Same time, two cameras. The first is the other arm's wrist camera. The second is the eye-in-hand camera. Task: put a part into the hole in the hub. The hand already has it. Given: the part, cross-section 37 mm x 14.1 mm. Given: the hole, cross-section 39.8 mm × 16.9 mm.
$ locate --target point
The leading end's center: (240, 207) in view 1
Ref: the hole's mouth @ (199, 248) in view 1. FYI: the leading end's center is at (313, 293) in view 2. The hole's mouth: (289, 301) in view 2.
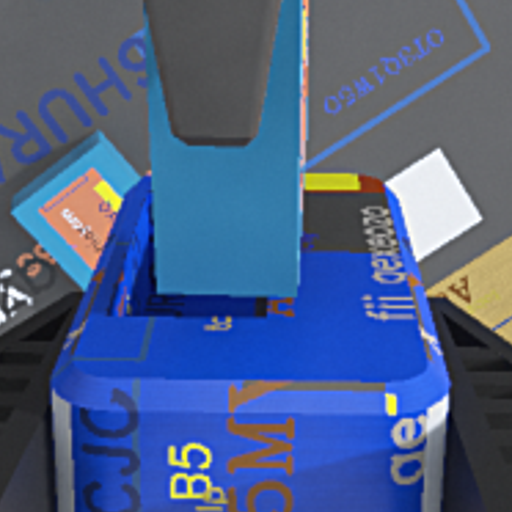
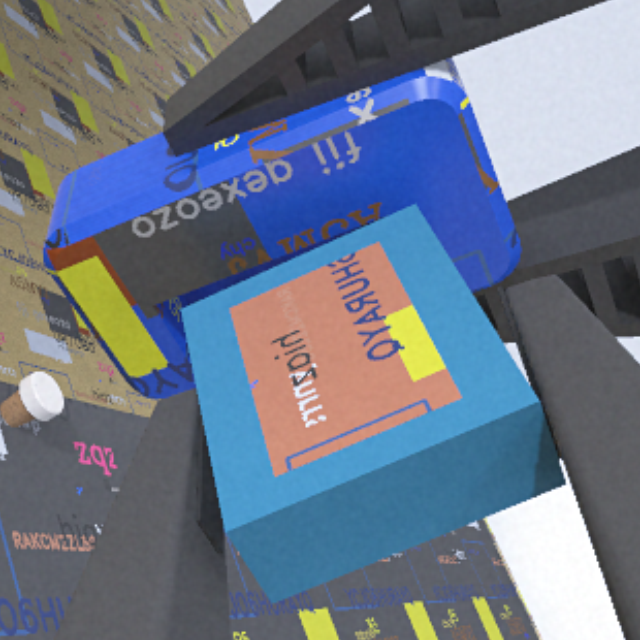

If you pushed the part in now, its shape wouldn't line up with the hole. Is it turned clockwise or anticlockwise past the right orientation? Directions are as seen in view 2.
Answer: It's turned clockwise past it.

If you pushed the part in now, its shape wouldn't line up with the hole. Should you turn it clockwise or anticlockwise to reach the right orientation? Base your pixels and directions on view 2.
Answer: Turn it anticlockwise.

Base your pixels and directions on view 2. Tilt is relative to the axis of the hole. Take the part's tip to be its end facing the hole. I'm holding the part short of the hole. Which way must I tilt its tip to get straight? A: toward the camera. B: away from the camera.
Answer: A

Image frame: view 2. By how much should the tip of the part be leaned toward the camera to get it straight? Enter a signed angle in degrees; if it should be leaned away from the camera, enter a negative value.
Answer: 3°

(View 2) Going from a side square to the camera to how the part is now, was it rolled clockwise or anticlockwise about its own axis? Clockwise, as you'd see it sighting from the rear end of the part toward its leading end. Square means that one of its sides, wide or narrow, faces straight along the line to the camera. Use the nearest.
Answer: anticlockwise

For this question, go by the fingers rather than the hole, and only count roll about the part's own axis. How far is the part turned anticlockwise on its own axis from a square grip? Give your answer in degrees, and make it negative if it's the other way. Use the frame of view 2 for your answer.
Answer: 0

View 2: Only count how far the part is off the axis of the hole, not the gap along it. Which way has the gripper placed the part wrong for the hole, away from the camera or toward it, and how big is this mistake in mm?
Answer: Toward the camera, 6.7 mm.

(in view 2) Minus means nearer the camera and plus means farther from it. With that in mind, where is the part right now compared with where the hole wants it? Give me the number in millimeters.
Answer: -6.7 mm

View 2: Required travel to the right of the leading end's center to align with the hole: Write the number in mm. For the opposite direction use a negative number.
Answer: -3.8

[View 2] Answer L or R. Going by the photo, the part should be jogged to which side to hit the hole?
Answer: L
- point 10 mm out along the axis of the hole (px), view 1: (198, 169)
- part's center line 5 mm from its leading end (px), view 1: (240, 167)
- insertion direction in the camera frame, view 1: [-0.01, 0.95, 0.31]
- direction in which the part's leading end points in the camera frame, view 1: [-0.01, 0.89, 0.45]
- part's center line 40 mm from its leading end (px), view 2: (386, 477)
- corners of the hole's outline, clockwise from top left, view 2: (152, 305), (390, 214), (426, 296), (199, 378)
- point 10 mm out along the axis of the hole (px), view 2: (292, 341)
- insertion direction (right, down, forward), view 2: [0.01, -0.62, 0.78]
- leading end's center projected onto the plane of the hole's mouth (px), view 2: (310, 264)
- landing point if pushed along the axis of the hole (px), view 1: (240, 266)
